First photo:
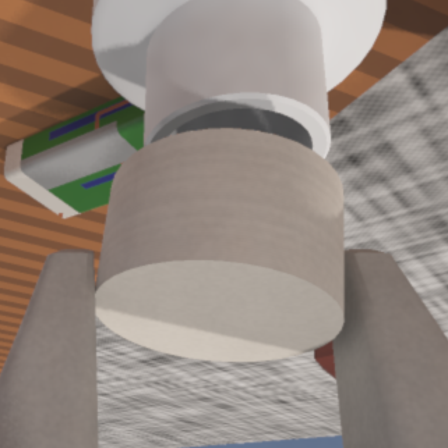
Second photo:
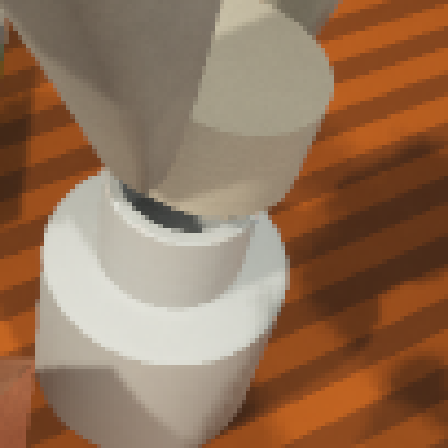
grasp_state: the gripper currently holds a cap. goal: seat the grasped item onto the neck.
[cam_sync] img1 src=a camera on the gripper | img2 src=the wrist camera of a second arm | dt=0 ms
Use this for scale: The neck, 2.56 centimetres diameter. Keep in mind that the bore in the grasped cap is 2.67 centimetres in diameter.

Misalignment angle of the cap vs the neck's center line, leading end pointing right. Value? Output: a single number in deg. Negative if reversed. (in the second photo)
-4

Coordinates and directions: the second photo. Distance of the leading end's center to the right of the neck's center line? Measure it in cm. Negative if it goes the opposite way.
0.15

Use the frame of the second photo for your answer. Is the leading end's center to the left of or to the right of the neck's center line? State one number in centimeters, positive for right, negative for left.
0.15

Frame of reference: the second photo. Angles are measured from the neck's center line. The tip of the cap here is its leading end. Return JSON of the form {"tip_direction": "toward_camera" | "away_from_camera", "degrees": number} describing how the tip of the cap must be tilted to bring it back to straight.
{"tip_direction": "away_from_camera", "degrees": 4}

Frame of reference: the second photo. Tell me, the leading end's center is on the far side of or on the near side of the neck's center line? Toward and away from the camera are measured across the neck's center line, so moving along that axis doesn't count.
Far side
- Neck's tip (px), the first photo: (233,156)
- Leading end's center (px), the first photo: (222,200)
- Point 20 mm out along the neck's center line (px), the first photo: (237,285)
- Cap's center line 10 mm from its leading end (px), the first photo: (217,264)
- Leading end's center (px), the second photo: (202,142)
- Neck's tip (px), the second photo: (184,178)
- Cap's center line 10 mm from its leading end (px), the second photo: (218,96)
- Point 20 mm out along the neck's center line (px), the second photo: (203,91)
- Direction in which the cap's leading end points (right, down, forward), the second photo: [-0.12, 0.56, 0.82]
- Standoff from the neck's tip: 0.78 cm
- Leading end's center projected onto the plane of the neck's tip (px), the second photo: (195,174)
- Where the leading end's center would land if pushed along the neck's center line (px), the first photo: (221,152)
